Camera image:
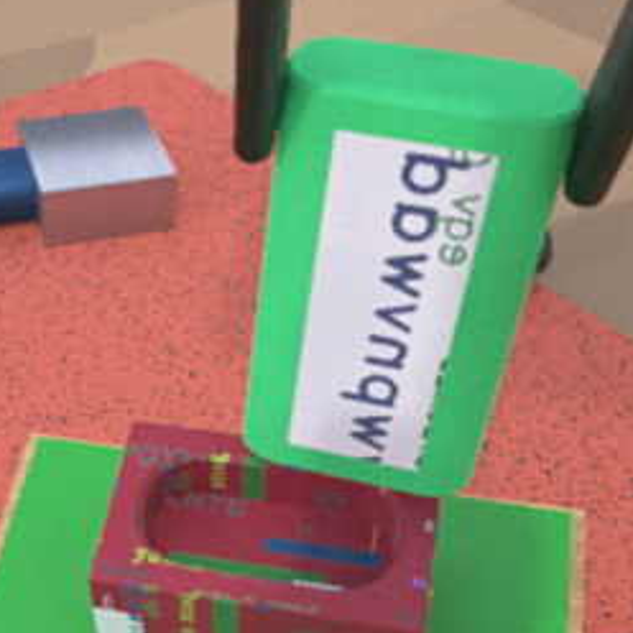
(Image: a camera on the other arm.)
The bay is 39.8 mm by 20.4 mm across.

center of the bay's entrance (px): (269, 518)
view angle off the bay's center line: 34°
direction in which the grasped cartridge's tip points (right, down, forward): [-0.01, 0.71, 0.70]
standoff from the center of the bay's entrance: 3.6 mm
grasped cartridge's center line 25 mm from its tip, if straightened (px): (371, 340)
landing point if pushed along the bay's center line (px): (354, 461)

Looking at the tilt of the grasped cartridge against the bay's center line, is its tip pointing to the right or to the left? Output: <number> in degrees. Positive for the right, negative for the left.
-3

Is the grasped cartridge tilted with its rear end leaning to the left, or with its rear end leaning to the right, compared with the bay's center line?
right

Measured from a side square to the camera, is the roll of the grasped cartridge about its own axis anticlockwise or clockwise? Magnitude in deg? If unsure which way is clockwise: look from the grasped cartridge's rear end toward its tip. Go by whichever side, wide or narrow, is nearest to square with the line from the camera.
3° clockwise

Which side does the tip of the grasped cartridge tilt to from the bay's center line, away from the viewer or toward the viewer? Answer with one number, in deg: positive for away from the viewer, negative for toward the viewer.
-12

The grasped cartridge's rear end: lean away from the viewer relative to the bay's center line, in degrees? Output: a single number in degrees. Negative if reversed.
+12

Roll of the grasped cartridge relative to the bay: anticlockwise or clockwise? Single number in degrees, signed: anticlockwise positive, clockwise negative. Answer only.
-4

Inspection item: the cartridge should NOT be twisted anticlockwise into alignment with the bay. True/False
False

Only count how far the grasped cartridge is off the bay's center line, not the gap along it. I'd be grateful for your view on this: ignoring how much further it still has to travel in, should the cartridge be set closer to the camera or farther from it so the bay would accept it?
closer

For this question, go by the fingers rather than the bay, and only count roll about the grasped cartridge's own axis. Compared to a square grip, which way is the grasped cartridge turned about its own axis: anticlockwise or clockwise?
clockwise
